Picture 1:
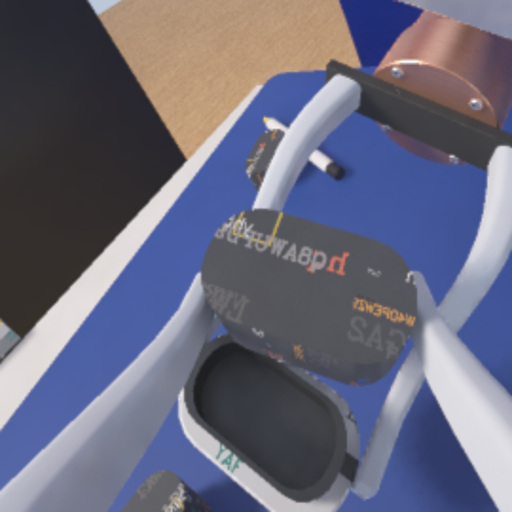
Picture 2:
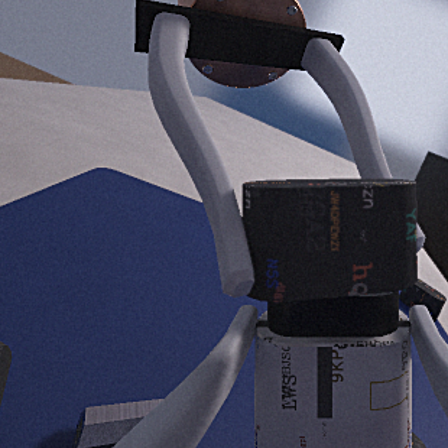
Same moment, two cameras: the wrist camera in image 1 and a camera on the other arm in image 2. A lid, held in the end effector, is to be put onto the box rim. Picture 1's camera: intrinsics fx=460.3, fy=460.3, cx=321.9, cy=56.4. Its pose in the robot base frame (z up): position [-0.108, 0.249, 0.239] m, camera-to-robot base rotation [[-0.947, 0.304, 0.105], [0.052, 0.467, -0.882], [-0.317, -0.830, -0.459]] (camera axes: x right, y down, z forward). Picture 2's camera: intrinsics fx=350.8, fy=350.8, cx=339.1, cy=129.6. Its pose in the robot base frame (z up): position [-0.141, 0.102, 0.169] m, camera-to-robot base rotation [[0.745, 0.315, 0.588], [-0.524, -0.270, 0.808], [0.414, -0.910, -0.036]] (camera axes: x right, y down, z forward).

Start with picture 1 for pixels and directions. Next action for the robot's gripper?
Turn the lid 13° clockwise, as seen from its back end. Shift the lid 11.7 mm left and 19.7 mm down in the image. Then guide it straight on.
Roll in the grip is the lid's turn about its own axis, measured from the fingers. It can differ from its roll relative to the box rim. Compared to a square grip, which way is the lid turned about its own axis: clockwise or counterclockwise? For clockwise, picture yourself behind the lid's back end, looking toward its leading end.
Clockwise
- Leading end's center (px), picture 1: (310, 311)
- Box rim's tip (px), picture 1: (263, 409)
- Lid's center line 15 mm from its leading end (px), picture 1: (308, 294)
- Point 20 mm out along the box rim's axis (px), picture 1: (255, 395)
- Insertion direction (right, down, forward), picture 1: [-0.01, 0.70, 0.71]
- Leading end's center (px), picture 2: (331, 279)
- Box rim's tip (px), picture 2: (333, 282)
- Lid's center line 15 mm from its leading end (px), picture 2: (331, 224)
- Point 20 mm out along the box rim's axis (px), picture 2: (333, 224)
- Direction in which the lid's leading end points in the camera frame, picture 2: [0.00, 1.00, -0.06]
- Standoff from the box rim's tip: 10.0 mm
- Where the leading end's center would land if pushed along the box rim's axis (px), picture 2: (331, 315)
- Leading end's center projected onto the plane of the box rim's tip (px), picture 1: (310, 322)
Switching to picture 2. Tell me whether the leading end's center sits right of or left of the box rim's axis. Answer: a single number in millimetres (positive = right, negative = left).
-0.7
